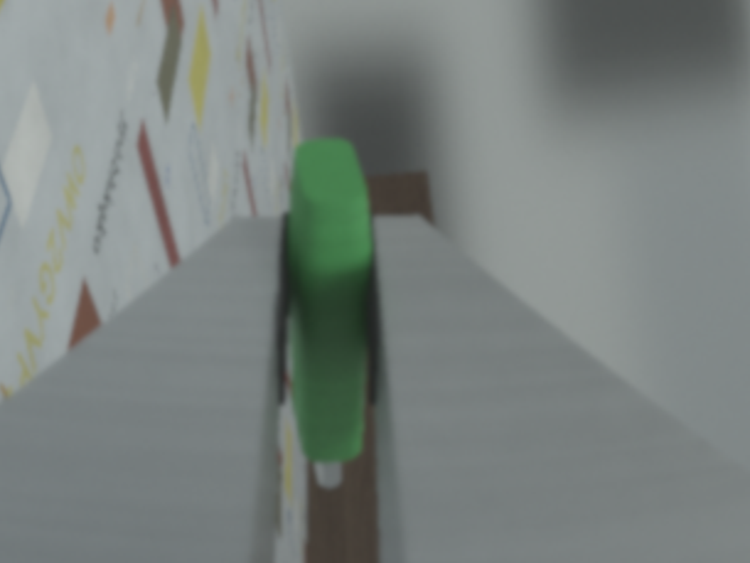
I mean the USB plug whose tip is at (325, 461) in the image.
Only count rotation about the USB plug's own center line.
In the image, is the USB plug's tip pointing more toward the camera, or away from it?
Away
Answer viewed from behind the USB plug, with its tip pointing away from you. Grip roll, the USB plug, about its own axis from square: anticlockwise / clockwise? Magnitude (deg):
9° anticlockwise
